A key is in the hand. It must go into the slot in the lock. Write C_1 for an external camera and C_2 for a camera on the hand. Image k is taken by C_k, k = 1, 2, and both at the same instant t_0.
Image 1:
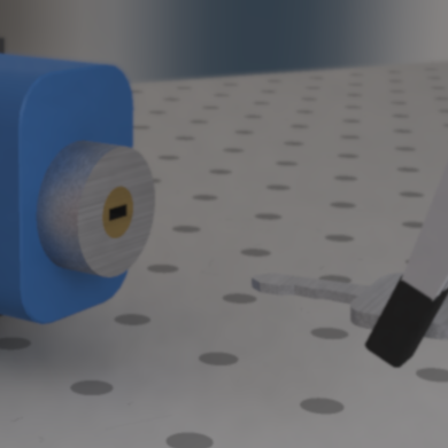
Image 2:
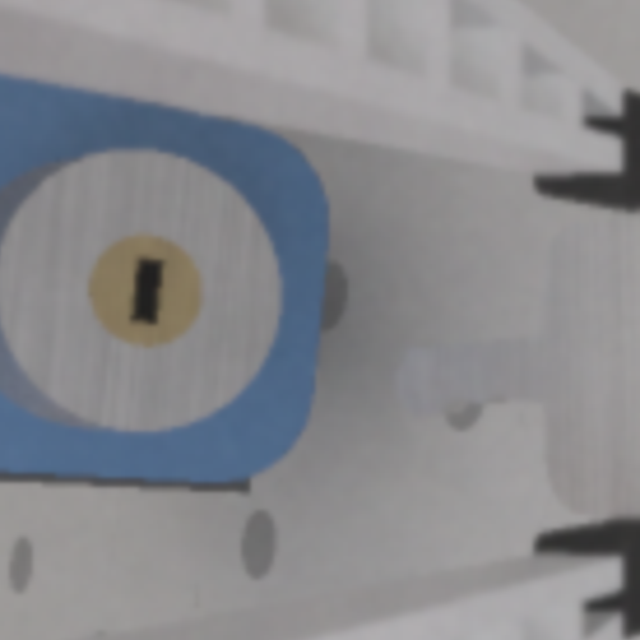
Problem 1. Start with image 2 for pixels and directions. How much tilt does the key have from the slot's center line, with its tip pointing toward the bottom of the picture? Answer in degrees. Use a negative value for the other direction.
3

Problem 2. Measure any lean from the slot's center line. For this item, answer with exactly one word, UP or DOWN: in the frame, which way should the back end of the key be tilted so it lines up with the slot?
DOWN

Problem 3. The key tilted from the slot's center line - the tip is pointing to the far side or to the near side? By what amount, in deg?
far side, 2°

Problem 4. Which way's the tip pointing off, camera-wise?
Away from the camera.

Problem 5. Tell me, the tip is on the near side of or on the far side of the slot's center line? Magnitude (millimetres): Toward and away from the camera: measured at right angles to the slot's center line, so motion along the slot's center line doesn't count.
far side, 5.8 mm

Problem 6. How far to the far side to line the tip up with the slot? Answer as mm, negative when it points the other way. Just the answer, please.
-5.8

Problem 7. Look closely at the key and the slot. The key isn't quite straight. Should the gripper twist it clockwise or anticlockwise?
clockwise

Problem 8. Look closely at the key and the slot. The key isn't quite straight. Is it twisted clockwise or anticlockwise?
anticlockwise

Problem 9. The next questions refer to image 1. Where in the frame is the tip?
(253, 281)

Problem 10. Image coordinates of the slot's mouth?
(118, 212)

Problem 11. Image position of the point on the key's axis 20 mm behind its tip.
(339, 292)

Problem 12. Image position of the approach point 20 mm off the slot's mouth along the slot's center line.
(188, 224)

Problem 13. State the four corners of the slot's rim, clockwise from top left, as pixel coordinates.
(109, 208), (127, 203), (126, 215), (108, 221)

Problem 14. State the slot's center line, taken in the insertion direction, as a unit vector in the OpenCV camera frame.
[-0.82, -0.19, 0.53]

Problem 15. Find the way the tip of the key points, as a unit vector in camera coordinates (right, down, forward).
[-0.85, -0.14, 0.51]

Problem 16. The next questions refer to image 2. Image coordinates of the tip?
(406, 384)

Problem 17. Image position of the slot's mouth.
(147, 290)

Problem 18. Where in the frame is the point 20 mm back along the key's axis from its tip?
(520, 375)

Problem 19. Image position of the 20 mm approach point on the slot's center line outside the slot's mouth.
(232, 285)

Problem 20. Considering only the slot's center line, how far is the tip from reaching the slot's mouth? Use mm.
43.1 mm

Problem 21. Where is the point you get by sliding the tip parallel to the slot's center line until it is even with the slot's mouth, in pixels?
(201, 381)

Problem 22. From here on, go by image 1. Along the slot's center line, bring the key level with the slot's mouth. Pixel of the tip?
(93, 249)
